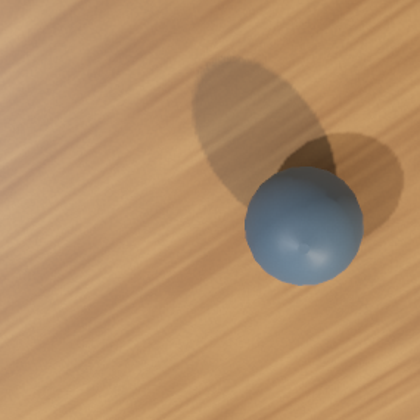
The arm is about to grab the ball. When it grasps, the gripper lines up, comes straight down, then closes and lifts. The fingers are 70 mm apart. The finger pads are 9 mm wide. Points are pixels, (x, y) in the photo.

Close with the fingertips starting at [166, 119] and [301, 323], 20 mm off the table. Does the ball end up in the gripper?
No
